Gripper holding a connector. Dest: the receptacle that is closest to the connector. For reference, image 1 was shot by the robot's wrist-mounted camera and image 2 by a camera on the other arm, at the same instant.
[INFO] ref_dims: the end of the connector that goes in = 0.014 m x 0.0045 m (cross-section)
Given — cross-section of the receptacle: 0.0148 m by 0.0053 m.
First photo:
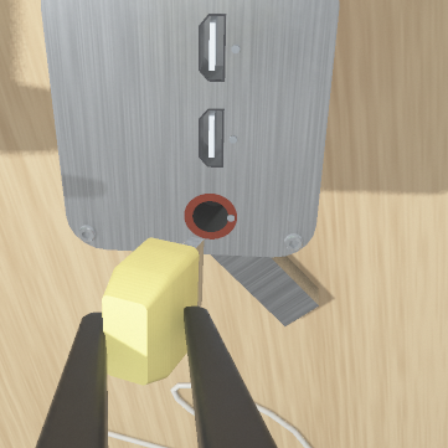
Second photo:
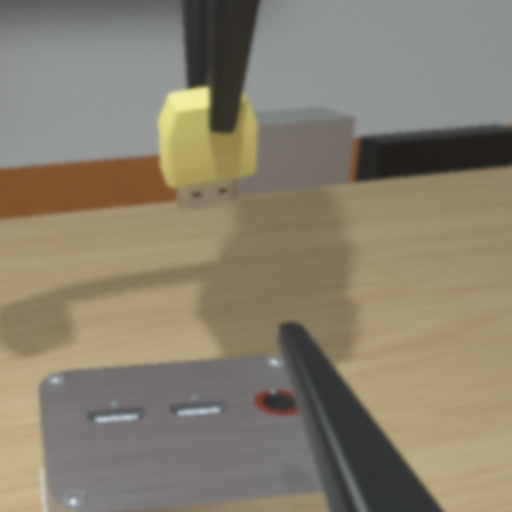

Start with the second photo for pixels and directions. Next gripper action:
Tilt the connector's back end 19° further from the camera, pivoting on its tip. Move the connector 1 mm nearer to the camera. Then guide it straight in.
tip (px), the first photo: (192,269)
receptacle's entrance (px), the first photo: (211,138)
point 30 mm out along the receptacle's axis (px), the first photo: (200,198)
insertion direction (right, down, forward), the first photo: [0.14, -0.60, 0.78]
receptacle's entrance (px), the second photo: (199,408)
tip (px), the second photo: (207,202)
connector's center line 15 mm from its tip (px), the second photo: (207,147)
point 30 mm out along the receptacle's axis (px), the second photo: (203,307)
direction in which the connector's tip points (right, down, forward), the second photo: [0.09, 0.71, 0.70]
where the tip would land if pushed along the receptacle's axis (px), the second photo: (198,407)
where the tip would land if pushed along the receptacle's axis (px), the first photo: (214,138)

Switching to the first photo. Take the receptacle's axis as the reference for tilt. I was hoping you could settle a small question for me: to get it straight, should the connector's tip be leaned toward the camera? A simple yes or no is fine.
Yes

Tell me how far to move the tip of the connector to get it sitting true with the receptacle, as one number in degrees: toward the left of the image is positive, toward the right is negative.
19°
